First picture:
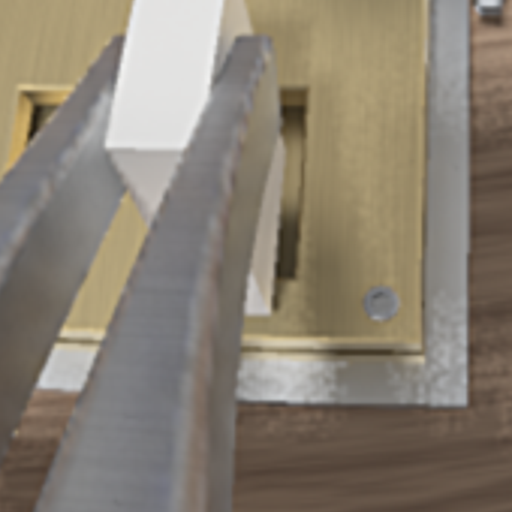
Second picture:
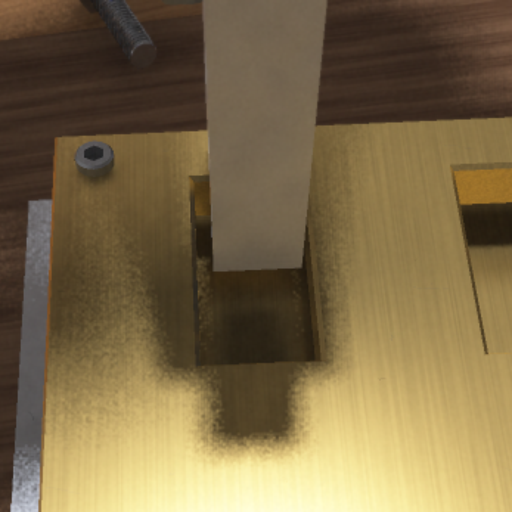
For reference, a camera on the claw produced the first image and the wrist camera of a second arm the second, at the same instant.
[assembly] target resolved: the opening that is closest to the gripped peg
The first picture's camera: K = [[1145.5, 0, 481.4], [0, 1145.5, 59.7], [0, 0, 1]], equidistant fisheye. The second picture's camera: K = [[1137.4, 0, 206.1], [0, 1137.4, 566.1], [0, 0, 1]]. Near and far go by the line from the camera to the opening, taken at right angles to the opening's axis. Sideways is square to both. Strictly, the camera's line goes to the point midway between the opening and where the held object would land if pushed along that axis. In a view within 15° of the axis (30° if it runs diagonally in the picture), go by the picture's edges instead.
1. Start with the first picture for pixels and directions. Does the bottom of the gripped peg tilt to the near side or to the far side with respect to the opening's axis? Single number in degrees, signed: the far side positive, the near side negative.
-8
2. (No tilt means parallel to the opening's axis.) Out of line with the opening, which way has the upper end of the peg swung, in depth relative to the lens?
Away from the lens
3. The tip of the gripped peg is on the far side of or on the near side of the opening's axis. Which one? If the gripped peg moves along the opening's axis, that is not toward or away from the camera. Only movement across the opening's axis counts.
near side
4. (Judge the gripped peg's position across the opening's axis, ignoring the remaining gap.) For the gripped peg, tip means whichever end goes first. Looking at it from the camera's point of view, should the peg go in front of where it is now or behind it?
behind
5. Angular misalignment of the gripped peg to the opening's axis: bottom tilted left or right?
left
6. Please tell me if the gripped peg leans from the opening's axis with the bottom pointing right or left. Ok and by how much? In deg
5° left
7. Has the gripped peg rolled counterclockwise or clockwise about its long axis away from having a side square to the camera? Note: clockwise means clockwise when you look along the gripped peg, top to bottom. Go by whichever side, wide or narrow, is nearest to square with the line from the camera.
clockwise
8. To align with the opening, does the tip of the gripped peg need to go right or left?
right
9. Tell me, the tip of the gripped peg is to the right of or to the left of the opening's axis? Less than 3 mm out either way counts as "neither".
left
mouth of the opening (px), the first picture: (253, 180)
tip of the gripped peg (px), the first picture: (241, 229)
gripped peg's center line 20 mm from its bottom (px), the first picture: (214, 161)
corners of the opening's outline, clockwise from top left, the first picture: (216, 89), (305, 89), (294, 278), (200, 275)
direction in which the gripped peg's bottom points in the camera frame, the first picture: [0.00, 0.56, 0.83]
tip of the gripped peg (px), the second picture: (252, 178)
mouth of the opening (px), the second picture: (254, 263)
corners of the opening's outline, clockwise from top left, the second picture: (193, 178), (303, 174), (321, 357), (200, 362)
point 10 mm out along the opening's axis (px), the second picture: (255, 202)
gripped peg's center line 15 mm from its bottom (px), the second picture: (254, 90)
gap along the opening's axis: 5 mm
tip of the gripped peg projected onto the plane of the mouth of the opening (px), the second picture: (251, 208)
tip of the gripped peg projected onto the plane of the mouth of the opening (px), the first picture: (248, 239)
